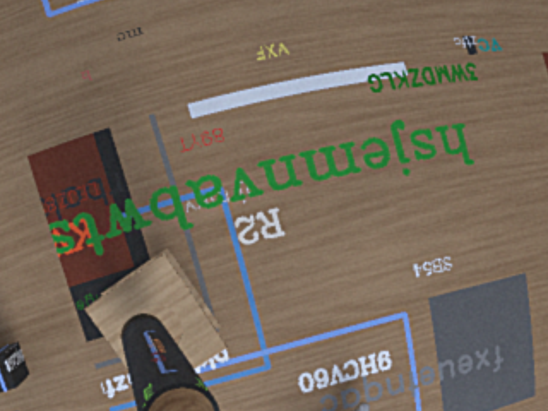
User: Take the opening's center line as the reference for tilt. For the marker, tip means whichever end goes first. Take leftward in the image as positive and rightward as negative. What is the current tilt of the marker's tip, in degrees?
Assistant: 9.0°
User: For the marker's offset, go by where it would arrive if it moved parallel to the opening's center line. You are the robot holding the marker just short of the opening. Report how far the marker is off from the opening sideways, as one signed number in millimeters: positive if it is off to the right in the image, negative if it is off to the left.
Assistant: -4.3 mm
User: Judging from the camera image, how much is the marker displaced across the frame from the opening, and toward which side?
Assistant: 4.3 mm toward the left
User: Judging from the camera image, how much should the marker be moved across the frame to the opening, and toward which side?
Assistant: 4.3 mm toward the right
